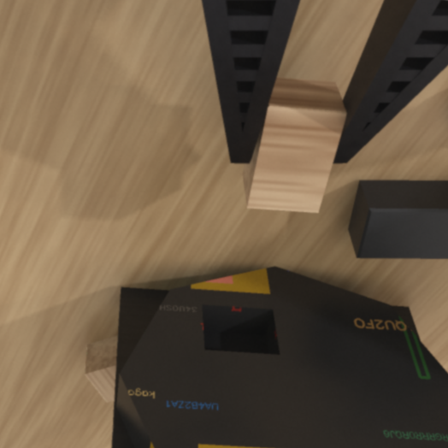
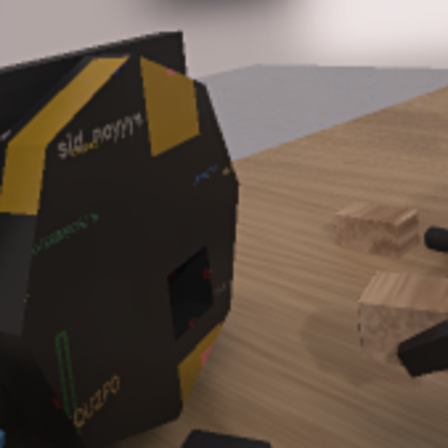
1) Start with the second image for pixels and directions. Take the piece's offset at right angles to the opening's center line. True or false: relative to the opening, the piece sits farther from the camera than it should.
False
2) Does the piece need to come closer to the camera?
No.
